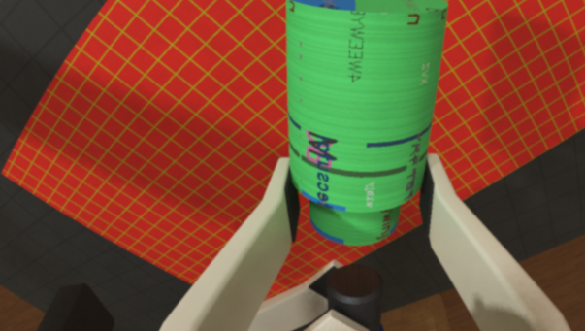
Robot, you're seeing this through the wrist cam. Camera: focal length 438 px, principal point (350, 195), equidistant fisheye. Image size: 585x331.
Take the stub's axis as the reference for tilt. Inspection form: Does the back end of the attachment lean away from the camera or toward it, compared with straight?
The back end leans 3° toward the camera.

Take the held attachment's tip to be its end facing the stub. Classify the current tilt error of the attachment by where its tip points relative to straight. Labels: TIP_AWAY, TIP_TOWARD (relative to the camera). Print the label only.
TIP_AWAY

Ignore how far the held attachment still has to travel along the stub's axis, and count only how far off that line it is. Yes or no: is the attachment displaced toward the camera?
Yes

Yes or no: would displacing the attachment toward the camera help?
No

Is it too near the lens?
Yes

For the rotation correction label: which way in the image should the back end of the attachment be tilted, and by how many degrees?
Left, 3°
